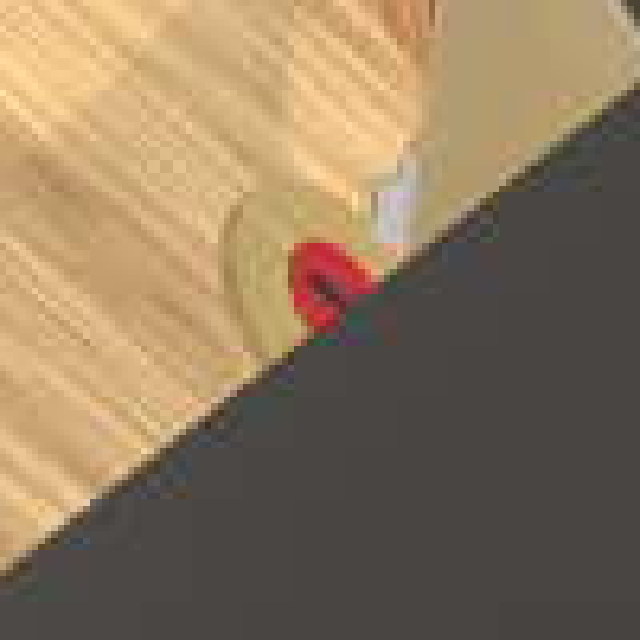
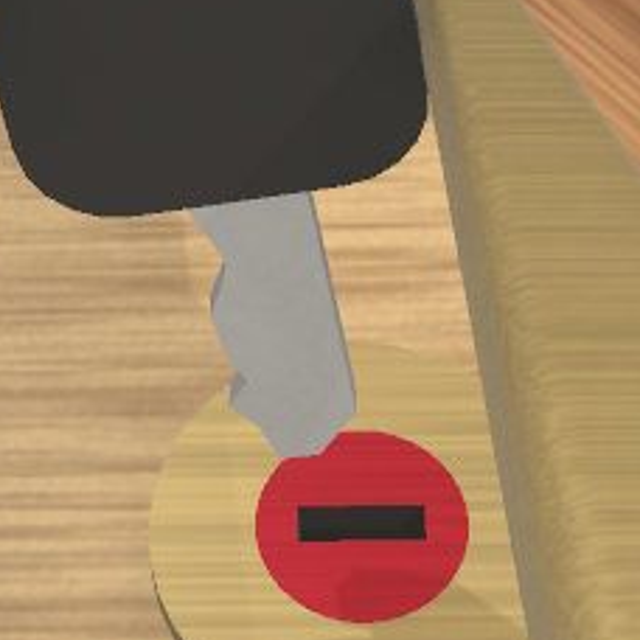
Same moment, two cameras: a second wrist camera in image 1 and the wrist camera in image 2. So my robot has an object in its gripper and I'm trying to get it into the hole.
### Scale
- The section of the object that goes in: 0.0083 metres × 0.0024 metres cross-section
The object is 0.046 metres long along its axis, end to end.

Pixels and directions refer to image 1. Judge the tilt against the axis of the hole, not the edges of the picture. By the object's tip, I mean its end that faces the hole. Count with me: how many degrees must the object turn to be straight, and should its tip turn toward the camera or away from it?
9 degrees, away from the camera.
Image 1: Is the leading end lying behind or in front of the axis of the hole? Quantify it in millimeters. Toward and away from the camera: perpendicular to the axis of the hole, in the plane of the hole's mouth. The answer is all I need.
1.4 mm in front
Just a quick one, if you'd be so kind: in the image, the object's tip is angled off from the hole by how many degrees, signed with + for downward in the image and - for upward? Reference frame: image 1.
+14°
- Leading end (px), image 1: (375, 235)
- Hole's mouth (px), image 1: (338, 301)
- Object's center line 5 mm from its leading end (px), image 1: (406, 199)
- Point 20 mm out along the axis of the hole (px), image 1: (481, 209)
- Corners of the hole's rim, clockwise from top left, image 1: (311, 267), (369, 318), (365, 336), (306, 284)
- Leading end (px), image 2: (300, 443)
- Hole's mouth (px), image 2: (361, 523)
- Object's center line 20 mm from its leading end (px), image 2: (240, 193)
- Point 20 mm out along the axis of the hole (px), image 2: (355, 347)
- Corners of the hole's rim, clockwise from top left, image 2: (297, 506), (424, 505), (426, 540), (297, 541)
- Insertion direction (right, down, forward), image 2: [0.07, 0.75, 0.66]
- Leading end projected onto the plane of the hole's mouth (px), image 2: (305, 519)
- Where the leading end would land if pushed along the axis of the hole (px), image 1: (313, 277)
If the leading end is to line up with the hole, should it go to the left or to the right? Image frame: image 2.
Right
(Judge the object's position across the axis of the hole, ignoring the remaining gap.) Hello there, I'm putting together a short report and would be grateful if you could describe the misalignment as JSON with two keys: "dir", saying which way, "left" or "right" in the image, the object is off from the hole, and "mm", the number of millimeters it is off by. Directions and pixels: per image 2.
{"dir": "left", "mm": 3.7}
